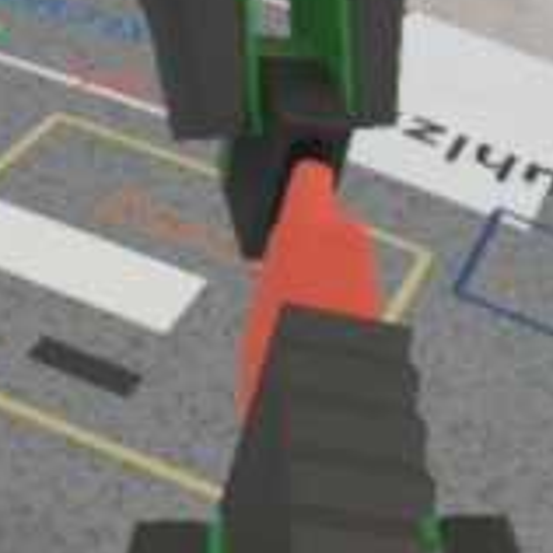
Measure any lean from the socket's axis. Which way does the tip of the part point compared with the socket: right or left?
Right

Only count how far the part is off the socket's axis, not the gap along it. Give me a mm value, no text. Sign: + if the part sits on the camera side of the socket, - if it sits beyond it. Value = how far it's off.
6.1

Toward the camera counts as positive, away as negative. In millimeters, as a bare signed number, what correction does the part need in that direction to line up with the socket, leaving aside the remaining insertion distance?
-6.1

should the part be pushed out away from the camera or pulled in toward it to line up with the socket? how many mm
pushed out away from the camera, 6.1 mm

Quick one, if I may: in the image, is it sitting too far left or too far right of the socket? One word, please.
left

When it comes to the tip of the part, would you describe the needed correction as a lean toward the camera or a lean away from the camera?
Toward

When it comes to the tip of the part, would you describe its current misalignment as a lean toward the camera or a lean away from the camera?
Away
